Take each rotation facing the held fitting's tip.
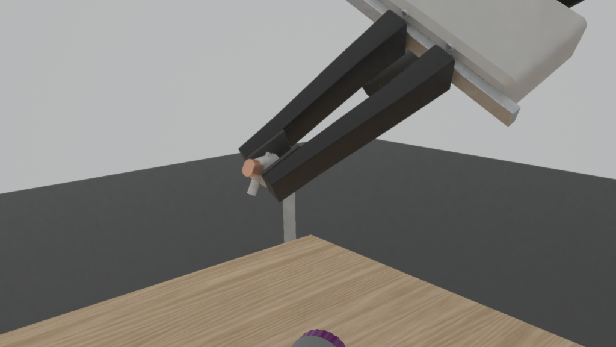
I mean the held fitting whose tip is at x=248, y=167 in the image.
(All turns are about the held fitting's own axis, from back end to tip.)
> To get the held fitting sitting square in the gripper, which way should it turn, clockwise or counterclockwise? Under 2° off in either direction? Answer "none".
Clockwise
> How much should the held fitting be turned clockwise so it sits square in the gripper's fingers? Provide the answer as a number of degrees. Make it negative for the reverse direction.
+20.2
